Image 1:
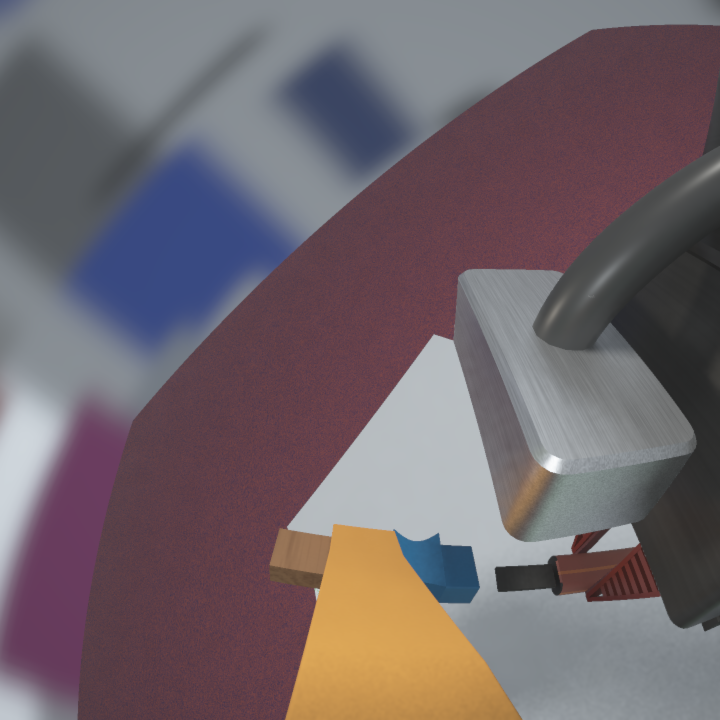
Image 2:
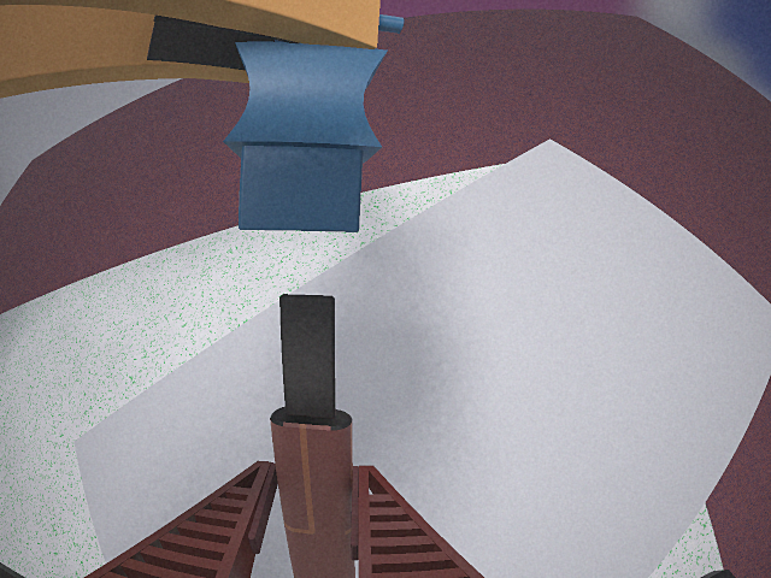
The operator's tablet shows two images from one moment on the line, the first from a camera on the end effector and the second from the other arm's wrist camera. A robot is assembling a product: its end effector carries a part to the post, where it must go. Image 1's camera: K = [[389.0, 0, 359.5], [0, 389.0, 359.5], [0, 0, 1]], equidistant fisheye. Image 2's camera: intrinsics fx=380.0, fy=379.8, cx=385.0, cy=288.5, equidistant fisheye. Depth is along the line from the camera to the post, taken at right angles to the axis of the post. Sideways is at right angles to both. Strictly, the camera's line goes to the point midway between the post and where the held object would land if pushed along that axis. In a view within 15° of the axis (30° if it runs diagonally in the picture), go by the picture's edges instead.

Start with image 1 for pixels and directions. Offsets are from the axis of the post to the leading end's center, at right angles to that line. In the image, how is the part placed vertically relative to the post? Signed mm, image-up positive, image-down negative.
+2 mm
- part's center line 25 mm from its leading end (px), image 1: x=398, y=570
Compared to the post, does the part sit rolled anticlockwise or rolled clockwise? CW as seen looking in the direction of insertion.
anticlockwise
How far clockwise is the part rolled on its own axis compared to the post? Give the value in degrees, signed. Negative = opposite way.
-14
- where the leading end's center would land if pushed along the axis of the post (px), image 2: x=299, y=301
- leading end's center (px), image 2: x=298, y=229
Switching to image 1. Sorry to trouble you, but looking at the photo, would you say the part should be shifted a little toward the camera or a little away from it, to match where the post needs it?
away
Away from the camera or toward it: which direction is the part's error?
Toward the camera.
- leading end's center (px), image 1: x=471, y=574
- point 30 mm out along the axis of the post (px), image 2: x=310, y=127
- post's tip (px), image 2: x=306, y=295
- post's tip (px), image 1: x=496, y=579
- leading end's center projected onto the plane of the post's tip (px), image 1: x=502, y=573
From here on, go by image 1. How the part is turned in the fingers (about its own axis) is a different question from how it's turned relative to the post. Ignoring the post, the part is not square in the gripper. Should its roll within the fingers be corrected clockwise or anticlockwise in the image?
Anticlockwise
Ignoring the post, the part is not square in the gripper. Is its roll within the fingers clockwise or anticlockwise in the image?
Clockwise
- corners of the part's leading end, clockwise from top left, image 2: x=237, y=230, x=247, y=228, x=351, y=230, x=359, y=232
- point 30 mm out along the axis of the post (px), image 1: x=414, y=579
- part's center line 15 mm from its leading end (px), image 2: x=303, y=138
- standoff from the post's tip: 12 mm
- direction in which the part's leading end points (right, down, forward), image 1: [0.99, 0.14, 0.01]
